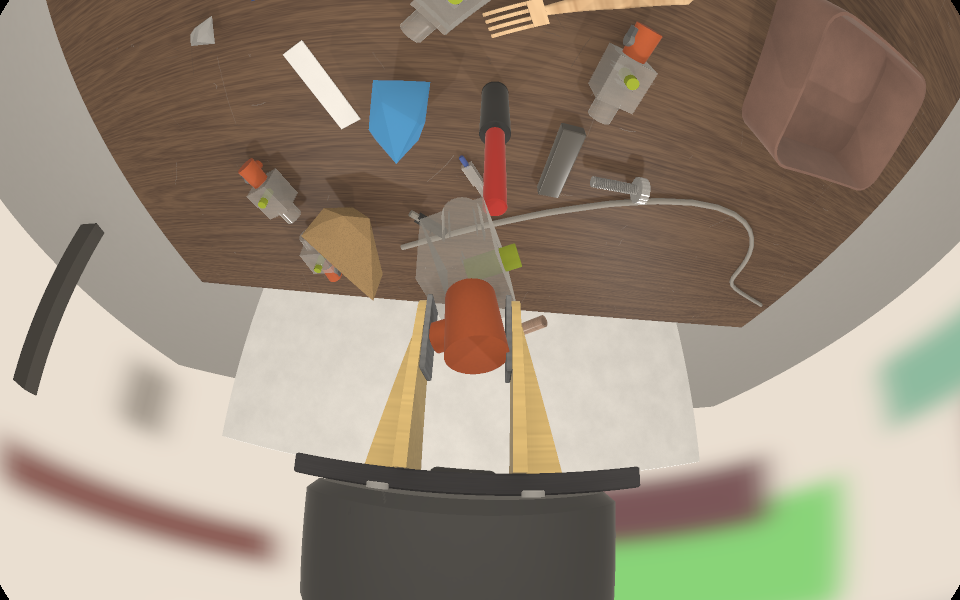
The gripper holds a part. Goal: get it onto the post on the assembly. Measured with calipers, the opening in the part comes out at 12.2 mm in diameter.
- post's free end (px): (494, 208)
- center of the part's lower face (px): (461, 214)
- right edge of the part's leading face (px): (481, 214)
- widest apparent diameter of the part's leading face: 39 px
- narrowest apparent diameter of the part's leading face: 33 px
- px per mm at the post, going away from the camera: 1.6
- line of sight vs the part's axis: 31°
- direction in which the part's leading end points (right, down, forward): [-0.10, -0.70, 0.71]
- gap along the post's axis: 3.5 mm
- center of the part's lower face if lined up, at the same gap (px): (494, 214)
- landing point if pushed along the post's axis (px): (462, 208)
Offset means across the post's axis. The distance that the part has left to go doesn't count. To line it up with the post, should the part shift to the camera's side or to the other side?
the camera's side
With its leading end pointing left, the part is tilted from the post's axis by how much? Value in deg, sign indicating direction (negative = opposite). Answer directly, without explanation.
7
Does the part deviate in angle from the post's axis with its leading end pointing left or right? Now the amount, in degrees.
left, 7°
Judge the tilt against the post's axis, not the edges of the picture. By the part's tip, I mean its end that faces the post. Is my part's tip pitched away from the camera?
Yes.
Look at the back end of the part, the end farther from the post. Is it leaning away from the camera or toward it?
Toward it
